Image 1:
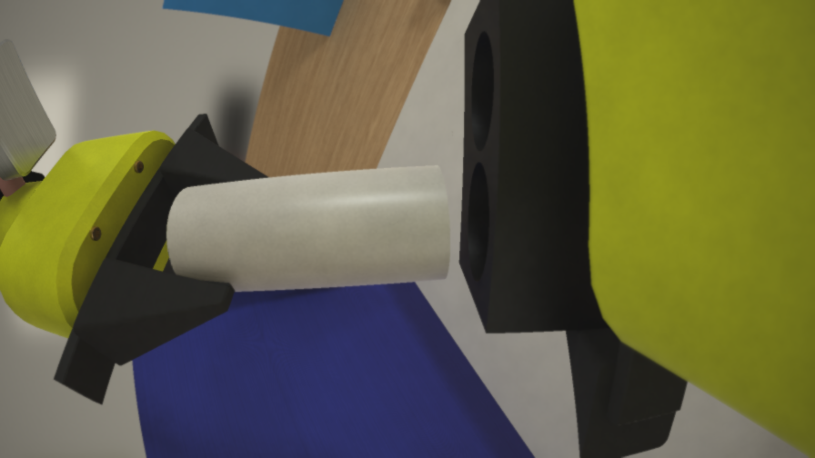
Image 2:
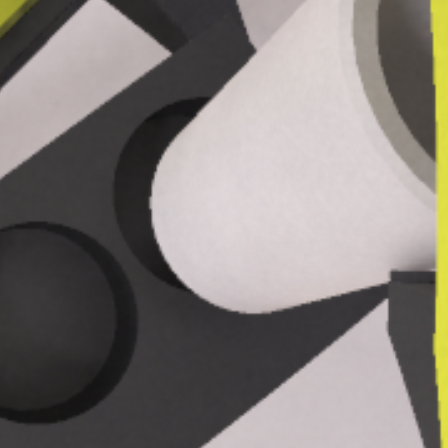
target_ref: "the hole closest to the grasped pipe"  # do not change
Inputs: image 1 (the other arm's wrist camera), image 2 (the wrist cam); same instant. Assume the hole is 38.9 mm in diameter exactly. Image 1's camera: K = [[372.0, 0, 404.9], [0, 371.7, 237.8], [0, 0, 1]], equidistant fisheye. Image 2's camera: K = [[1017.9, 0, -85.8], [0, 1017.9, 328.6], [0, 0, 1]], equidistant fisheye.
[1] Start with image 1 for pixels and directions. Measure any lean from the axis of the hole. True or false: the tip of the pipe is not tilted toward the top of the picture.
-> False
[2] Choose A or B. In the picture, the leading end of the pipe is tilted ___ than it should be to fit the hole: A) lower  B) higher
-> B
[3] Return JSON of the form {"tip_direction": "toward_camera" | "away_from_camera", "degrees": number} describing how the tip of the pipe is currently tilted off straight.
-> {"tip_direction": "away_from_camera", "degrees": 4}
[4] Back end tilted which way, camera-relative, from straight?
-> Toward the camera.
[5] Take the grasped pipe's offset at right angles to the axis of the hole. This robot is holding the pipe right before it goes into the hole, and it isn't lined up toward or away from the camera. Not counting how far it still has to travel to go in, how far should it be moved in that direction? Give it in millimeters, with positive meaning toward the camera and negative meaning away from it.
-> +6 mm
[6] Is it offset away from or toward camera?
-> Away
